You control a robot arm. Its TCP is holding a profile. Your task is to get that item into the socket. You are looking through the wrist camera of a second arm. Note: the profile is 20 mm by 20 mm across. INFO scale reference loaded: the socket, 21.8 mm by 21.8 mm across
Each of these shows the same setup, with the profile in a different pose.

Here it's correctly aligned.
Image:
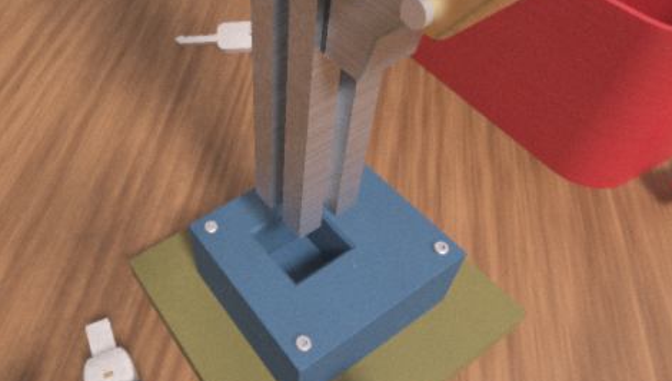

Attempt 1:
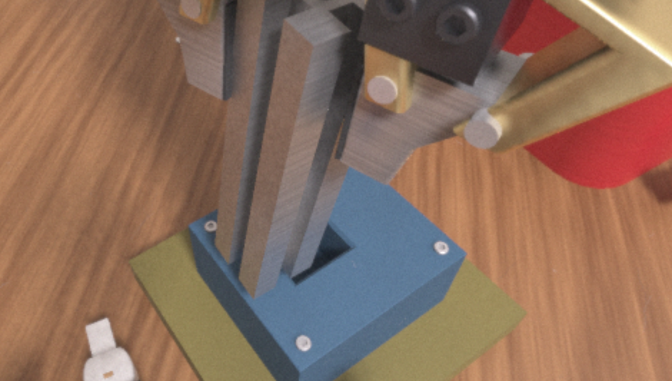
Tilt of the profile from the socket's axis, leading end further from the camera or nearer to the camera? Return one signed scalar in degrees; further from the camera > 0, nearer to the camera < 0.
1
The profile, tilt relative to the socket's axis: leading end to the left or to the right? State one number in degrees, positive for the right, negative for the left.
-7
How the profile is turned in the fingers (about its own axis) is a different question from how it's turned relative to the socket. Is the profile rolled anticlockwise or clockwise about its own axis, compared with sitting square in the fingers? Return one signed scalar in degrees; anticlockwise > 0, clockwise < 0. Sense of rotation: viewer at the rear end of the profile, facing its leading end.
-19
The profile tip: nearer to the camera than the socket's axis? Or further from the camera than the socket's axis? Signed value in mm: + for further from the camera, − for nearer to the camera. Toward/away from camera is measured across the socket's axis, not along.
-12.3
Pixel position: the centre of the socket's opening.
(301, 238)
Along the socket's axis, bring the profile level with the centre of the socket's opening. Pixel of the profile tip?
(262, 271)
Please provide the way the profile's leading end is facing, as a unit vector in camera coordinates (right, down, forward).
[-0.05, 0.61, 0.79]

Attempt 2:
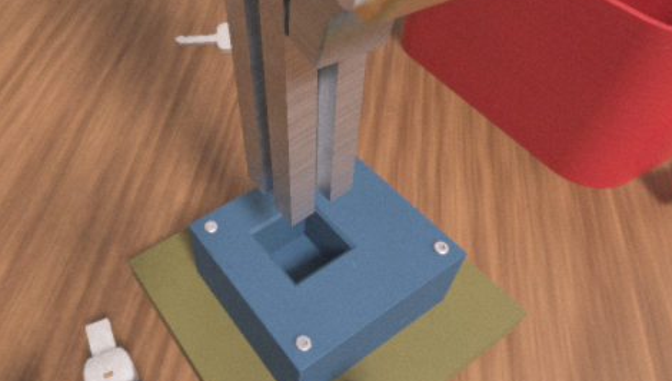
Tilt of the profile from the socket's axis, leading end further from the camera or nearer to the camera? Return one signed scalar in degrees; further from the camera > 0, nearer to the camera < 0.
3
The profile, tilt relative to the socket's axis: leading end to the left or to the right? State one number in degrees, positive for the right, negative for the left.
3
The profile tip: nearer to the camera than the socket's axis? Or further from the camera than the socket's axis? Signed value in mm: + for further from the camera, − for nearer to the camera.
-0.4
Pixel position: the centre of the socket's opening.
(301, 238)
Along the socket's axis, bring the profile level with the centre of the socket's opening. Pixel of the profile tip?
(295, 239)
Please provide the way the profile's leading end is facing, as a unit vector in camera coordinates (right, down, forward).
[0.13, 0.60, 0.79]

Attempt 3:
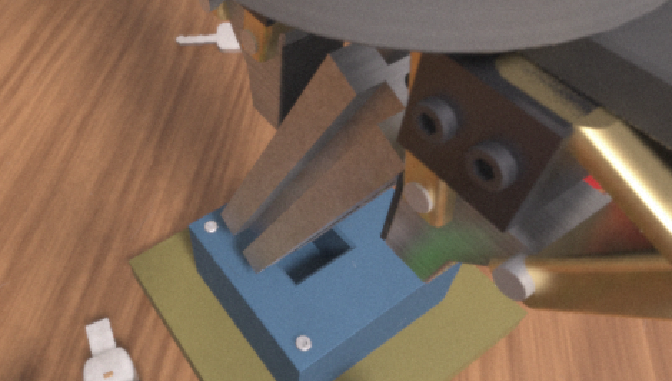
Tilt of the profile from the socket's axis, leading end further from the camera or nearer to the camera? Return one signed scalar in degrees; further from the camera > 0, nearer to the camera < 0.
19
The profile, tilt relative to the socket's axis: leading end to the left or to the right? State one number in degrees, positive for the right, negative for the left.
-16
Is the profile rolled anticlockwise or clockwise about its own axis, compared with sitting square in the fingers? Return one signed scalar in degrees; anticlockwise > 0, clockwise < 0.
0
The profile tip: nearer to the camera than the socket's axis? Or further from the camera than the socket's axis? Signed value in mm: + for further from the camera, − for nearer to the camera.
-4.4
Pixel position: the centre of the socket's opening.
(301, 238)
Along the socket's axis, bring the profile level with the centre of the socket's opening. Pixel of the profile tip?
(266, 248)
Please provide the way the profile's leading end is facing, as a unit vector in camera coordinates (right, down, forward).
[-0.17, 0.34, 0.93]

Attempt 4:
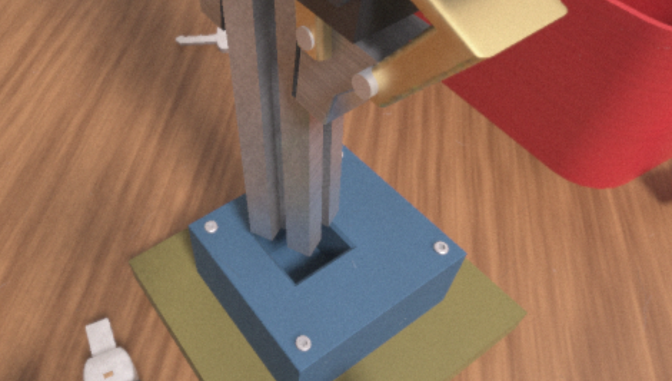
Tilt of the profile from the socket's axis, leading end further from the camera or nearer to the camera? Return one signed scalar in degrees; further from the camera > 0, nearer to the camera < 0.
-4
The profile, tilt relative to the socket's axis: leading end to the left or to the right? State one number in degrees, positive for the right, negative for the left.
4
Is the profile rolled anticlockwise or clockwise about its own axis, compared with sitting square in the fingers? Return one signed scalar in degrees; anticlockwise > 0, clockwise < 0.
25
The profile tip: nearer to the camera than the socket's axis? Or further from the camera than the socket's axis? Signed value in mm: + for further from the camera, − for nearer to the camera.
2.7
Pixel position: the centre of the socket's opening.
(301, 238)
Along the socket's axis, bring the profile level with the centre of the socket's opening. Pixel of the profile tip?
(294, 230)
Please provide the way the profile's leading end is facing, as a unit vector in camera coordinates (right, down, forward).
[0.12, 0.70, 0.71]

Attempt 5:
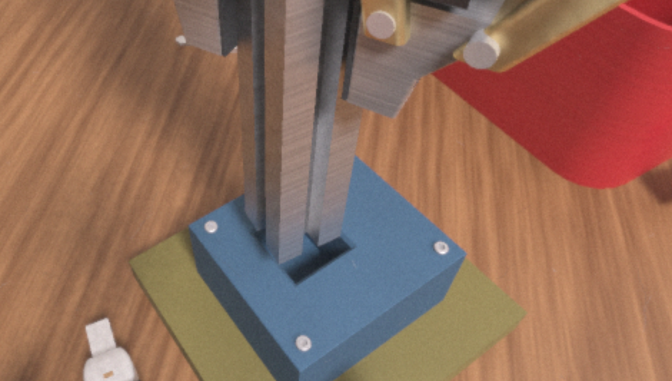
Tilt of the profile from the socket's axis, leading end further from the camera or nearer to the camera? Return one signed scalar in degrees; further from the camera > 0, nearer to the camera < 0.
0
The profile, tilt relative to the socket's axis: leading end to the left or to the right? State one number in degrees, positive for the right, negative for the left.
0
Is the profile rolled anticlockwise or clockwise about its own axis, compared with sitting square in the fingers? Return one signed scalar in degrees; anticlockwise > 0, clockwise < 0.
-31
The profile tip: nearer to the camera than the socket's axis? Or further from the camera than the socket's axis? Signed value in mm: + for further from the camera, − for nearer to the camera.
-3.9
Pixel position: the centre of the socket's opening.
(301, 238)
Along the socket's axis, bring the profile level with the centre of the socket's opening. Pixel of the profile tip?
(290, 248)
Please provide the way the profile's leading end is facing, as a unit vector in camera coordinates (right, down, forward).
[0.07, 0.64, 0.76]

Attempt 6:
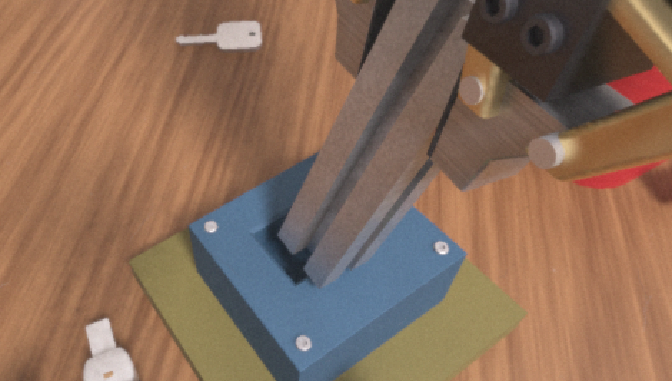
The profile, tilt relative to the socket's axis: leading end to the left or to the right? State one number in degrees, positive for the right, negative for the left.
-14
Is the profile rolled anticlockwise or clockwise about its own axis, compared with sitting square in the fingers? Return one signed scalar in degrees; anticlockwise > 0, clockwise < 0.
12
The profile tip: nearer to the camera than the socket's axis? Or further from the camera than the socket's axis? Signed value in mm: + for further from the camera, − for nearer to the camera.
-5.3
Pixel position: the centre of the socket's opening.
(301, 238)
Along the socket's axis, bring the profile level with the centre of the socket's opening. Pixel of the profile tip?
(321, 256)
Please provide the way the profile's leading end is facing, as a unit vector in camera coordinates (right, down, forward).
[-0.18, 0.61, 0.77]

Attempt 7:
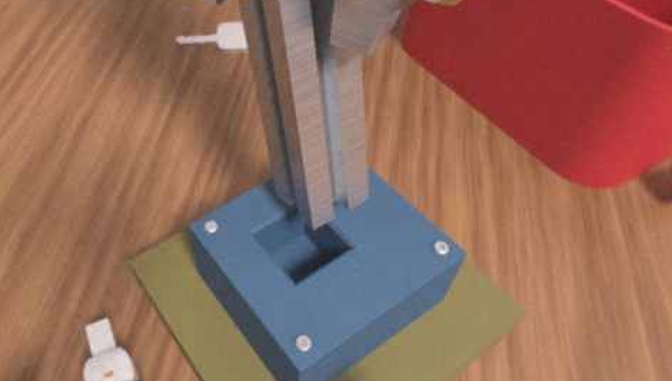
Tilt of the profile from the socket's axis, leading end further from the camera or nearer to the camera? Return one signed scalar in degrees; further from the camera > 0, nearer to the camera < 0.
-8
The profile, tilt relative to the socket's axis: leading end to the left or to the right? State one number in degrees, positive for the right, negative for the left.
10
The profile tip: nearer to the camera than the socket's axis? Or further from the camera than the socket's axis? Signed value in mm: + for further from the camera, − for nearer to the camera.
8.6
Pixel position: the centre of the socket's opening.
(301, 238)
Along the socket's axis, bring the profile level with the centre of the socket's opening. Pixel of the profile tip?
(318, 218)
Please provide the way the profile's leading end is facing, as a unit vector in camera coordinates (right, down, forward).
[0.21, 0.75, 0.63]
